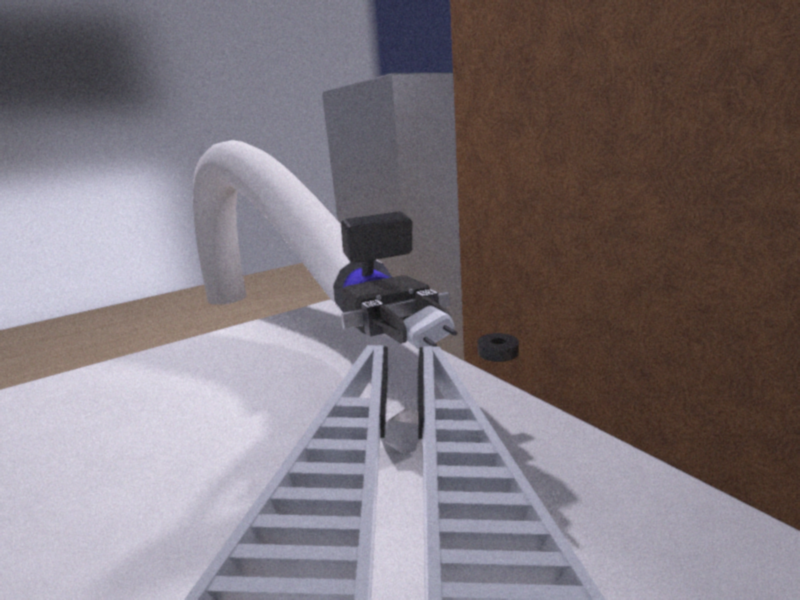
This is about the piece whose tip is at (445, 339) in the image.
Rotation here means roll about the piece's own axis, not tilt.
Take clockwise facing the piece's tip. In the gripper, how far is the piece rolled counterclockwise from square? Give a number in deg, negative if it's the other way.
18.3

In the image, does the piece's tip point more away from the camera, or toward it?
Toward

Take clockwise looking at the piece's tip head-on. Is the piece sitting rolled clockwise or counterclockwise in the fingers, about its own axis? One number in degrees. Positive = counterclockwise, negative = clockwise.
18.3
